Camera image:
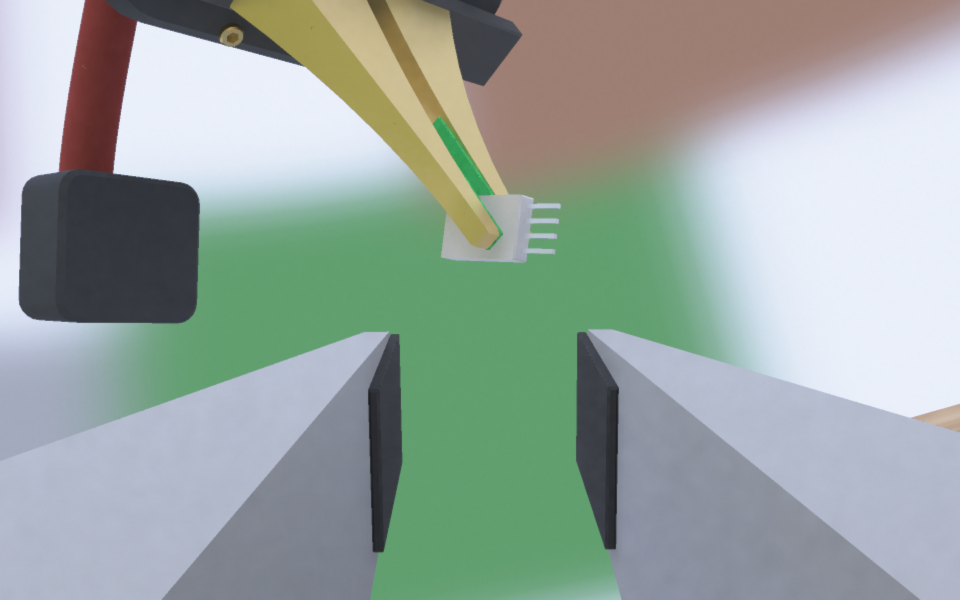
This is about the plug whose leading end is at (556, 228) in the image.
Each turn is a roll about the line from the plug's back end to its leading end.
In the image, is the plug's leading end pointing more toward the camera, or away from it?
Toward
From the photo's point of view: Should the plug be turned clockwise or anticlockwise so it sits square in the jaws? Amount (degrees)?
Anticlockwise, 5°
